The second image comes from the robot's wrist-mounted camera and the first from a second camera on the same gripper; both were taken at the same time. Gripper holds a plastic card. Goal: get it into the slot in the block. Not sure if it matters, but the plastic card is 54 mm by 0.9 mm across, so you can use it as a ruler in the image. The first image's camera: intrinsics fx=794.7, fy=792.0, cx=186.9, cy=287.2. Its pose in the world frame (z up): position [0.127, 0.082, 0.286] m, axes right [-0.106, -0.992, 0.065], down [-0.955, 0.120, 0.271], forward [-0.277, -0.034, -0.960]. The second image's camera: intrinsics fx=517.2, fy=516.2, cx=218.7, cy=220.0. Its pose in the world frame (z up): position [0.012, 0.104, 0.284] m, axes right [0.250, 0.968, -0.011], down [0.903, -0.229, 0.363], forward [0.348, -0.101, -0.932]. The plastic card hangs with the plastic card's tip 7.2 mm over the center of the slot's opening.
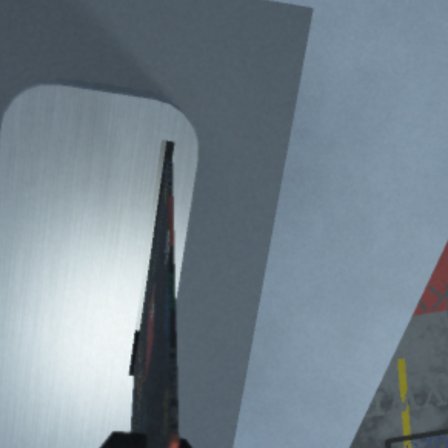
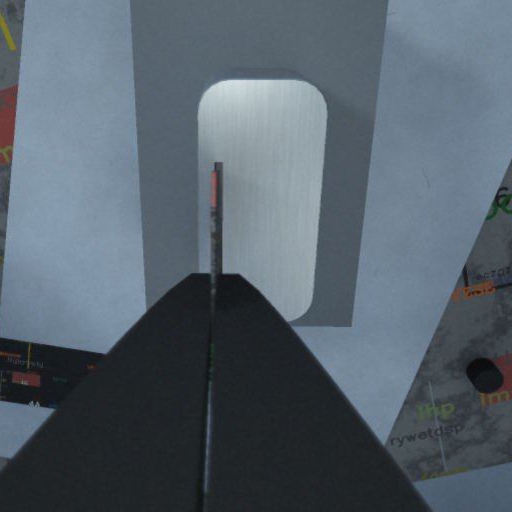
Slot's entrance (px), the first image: (150,263)
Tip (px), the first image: (151,268)
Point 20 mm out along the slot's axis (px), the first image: (152,286)
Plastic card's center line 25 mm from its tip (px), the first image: (150,332)
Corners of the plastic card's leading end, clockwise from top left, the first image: (167,159), (171,160), (138,361), (134,361)
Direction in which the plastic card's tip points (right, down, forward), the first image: [-0.02, -0.51, 0.86]
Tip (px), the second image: (218,245)
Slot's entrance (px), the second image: (218,236)
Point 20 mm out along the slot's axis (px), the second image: (217,259)
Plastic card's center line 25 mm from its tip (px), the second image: (217,258)
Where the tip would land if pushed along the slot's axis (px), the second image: (218,237)
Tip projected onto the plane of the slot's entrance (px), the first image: (151,260)
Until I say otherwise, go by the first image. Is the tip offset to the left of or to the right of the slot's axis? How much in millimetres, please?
Right, 0.1 mm
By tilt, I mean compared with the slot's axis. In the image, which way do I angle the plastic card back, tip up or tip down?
Tip down
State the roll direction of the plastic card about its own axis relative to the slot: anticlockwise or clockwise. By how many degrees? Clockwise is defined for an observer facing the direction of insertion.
0°
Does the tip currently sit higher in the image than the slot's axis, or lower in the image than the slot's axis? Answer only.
Higher
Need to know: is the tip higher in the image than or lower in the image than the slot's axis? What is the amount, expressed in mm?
Higher, 0.7 mm
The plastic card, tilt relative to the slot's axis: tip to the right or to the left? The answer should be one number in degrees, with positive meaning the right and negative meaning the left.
+2
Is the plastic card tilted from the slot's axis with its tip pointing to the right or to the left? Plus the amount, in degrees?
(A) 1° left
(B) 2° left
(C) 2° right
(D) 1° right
C
